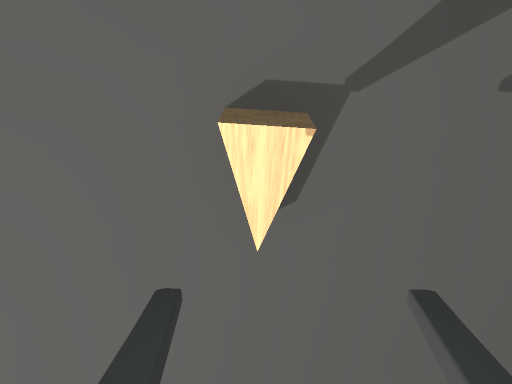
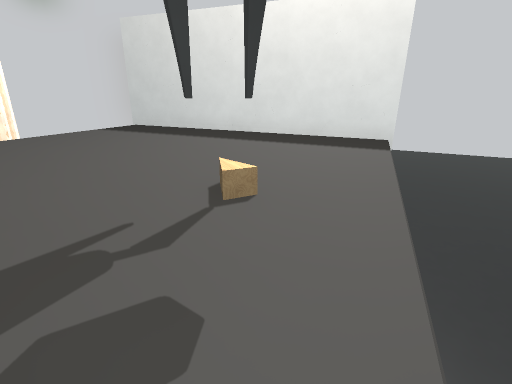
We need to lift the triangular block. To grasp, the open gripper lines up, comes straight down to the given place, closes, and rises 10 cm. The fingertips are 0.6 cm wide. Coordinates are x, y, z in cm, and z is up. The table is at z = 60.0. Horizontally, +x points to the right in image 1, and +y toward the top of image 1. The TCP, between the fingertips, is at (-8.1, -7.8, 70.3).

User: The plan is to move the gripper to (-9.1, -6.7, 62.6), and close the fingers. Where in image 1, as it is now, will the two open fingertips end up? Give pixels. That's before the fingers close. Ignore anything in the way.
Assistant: (189, 164) and (327, 165)

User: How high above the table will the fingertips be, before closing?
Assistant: 2.6 cm

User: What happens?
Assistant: It's held firmly, and lifts cleanly.
